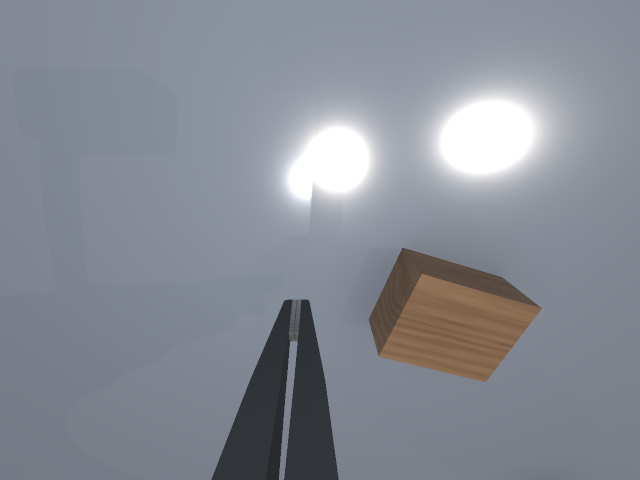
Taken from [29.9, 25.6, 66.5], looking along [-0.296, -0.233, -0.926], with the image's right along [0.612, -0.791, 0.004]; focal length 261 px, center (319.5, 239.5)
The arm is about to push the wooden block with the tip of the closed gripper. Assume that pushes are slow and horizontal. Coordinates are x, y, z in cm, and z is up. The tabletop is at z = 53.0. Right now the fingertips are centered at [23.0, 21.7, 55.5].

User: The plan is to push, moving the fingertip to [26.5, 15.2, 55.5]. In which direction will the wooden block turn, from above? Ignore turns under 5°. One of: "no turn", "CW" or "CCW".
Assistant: no turn

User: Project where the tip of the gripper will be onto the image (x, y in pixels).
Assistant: [438, 321]

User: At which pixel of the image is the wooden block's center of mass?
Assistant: [443, 314]

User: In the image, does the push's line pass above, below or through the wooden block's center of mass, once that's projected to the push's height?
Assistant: Through it

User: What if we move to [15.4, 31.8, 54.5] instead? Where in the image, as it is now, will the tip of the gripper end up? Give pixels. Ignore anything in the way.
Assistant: [61, 288]

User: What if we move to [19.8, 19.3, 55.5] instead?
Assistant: [299, 361]
